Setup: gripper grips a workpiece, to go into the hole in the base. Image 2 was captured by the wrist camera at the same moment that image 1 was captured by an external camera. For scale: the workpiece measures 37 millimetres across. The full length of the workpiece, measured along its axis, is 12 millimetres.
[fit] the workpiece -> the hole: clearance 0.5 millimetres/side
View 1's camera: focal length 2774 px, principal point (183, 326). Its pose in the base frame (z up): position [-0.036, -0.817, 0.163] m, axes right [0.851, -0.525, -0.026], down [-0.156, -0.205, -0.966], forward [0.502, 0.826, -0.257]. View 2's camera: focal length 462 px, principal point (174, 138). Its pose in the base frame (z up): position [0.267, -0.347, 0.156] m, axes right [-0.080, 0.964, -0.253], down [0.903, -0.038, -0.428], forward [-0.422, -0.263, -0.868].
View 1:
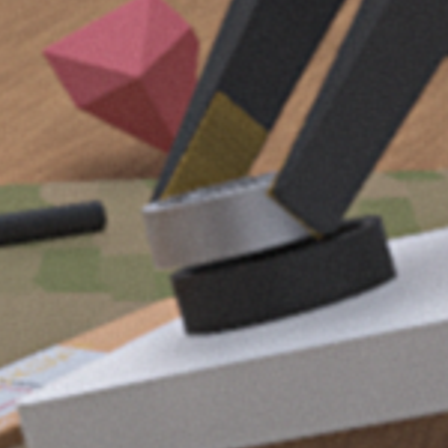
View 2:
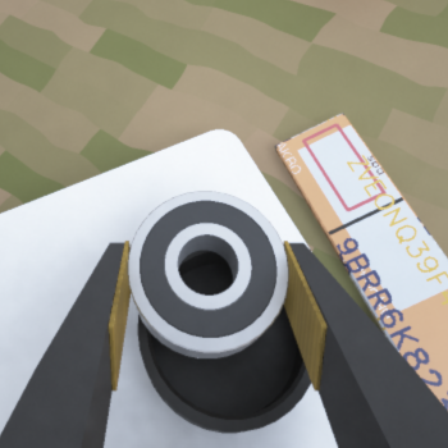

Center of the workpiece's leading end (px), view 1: (246, 245)
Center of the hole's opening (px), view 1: (275, 246)
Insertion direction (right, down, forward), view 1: [0.27, 0.95, 0.12]
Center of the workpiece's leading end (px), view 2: (205, 277)
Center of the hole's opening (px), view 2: (228, 324)
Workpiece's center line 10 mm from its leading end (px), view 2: (207, 266)
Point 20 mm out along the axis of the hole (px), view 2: (237, 304)
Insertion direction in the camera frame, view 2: [0.00, 0.55, 0.84]
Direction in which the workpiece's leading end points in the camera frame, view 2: [0.00, 0.52, 0.86]
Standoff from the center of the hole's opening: 2.9 mm
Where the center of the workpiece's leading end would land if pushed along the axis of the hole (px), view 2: (204, 280)
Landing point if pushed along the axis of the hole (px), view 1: (250, 259)

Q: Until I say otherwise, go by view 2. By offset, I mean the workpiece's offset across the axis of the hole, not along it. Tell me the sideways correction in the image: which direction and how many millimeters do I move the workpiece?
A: Right, 5.5 mm

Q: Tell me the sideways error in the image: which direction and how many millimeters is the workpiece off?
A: Left, 5.5 mm

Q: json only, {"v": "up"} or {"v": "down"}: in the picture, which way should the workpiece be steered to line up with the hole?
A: {"v": "down"}

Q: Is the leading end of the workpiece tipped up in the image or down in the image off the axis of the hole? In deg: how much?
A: 2° up

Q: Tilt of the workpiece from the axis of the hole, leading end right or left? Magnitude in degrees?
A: 0°

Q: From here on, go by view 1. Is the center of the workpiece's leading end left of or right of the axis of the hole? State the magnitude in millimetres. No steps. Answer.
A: 5.3 mm left

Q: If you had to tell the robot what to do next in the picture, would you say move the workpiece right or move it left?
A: I'd say move it right.
